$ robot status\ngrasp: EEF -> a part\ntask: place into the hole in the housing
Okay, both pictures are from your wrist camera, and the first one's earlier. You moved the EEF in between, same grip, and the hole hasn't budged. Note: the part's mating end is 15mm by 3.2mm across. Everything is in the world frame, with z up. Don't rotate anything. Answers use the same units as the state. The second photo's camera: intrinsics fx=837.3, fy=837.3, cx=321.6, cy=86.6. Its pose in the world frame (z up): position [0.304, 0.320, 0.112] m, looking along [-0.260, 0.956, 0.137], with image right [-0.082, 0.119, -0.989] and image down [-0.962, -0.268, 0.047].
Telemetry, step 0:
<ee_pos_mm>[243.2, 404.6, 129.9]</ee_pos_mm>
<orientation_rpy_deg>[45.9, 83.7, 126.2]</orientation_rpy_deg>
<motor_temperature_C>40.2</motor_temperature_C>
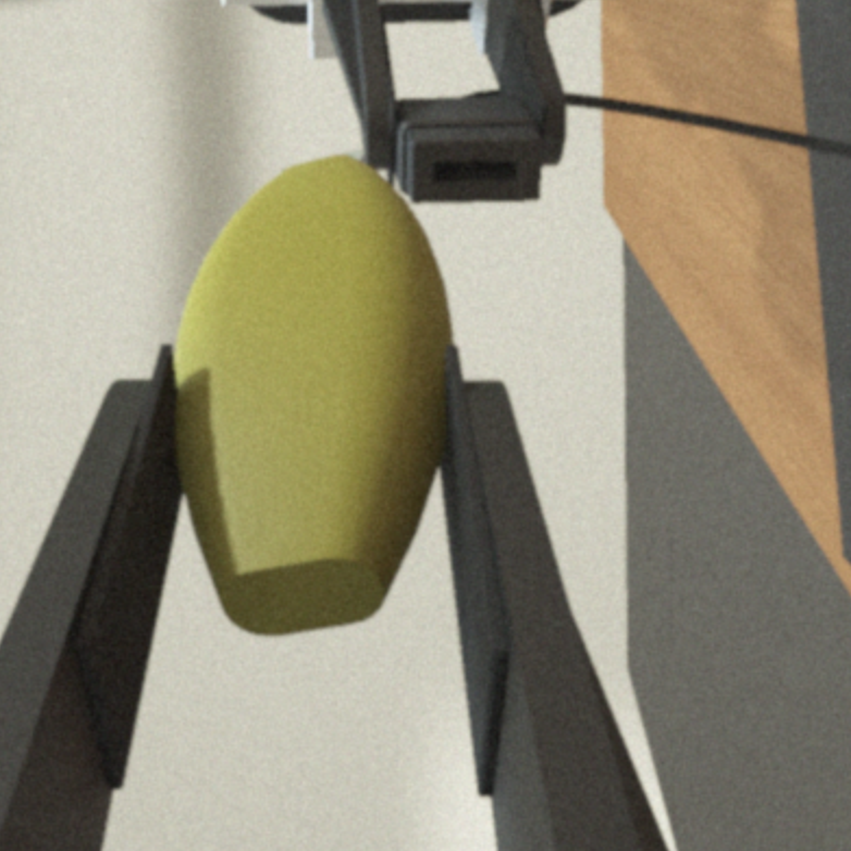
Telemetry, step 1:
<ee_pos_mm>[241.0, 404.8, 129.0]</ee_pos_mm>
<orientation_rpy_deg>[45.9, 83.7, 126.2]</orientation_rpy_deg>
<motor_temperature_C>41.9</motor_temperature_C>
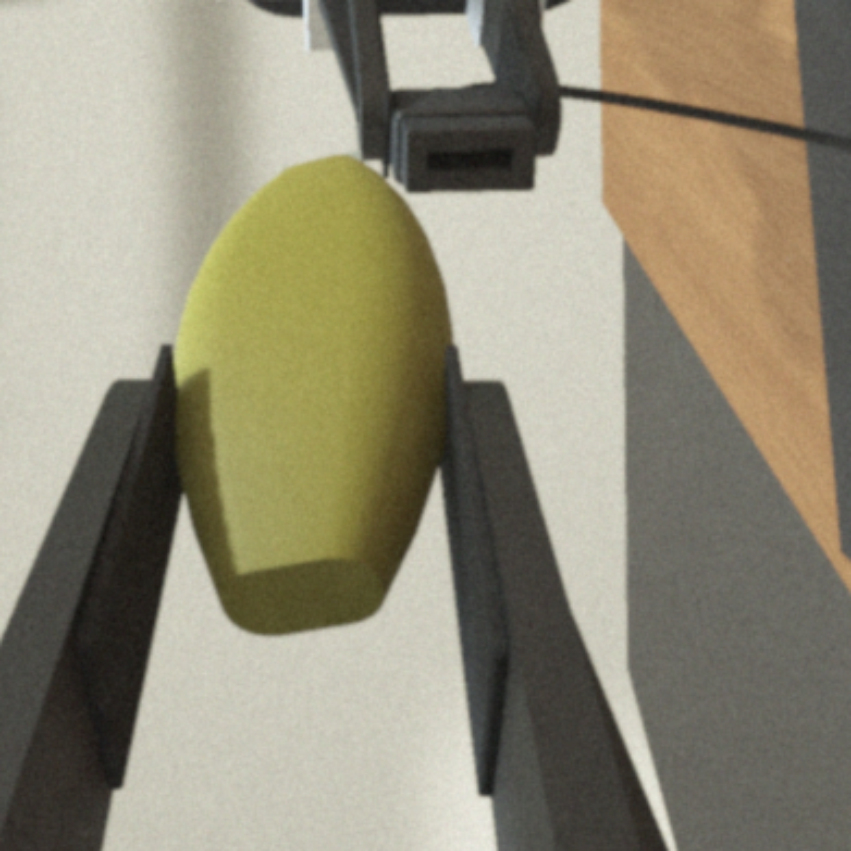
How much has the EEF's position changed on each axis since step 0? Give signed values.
[-2.2, 0.2, -0.9]
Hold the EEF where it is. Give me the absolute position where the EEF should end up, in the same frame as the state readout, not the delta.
[241.0, 404.8, 129.0]
